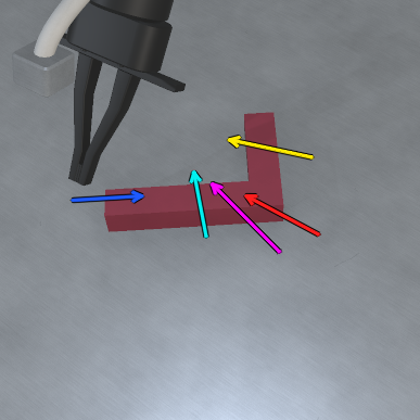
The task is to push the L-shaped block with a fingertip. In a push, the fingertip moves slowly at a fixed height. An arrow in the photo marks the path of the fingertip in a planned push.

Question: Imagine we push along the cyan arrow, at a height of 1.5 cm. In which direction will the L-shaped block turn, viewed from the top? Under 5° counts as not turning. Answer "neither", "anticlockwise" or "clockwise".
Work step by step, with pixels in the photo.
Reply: The push goes from (206, 236) to (193, 172).
In the photo, it goes mostly up.
The center of mass is at (217, 187).
The push's line passes left of the center of mass.
Pushing up, left of the center of mass, turns it clockwise.
Answer: clockwise
